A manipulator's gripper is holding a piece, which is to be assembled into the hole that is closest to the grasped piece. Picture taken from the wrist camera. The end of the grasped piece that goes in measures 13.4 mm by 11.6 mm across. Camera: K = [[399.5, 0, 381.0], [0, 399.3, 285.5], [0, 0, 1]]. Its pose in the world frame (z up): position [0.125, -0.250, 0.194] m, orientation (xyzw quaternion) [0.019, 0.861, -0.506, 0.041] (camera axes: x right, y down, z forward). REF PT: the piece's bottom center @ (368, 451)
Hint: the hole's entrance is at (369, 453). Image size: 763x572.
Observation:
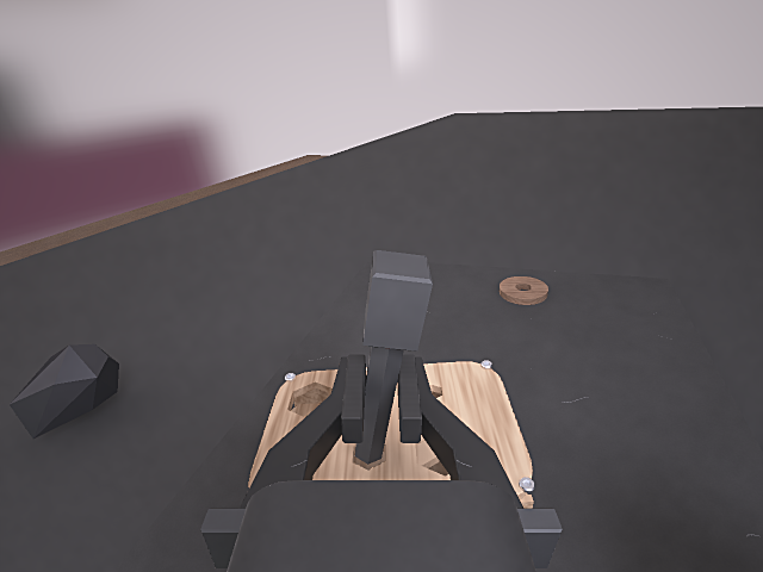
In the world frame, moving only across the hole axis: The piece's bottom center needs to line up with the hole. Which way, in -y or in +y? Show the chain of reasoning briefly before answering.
Move right ≈ 0.3 mm, along [-0.99, -0.17, 0.00]
Move away from the camera ≈ 1.0 mm, along [0.17, -0.99, 0.00]
y: 0.3 × -0.17 + 1.0 × -0.99 = -1.0 mm
Answer: -y

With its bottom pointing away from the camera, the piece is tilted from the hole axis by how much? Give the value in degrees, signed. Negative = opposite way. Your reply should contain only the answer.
3

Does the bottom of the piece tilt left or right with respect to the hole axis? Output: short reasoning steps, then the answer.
Bottom at (368, 451)
50 mm back along its center line: (383, 364)
If it were straight, that would be at (354, 363)
The difference has a component of 28.6 px right
At about 2.63 px/mm, that's 28.6 / 2.63 = 10.9 mm
Its top leans asin(10.9 / 50) = 13° that way, so its bottom points left
Answer: left

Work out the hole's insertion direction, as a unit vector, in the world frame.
[0.00, 0.00, -1.00]

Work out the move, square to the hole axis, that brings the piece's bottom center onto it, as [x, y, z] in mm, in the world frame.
[-0.1, -1.1, 0.0]

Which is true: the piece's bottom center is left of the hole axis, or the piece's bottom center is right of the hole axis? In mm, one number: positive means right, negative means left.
-0.3

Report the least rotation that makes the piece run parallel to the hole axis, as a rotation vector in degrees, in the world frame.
[1, 13, 0]

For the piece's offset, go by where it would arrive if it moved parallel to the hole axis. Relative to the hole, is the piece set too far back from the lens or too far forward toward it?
Too far forward toward the lens, 1.0 mm.

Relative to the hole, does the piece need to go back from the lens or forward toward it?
Back from the lens, 1.0 mm.

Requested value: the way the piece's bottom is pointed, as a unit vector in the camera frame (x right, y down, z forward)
[-0.13, 0.86, 0.49]

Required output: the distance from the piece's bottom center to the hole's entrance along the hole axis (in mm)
2.9 mm

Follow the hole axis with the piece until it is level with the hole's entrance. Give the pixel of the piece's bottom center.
(369, 455)
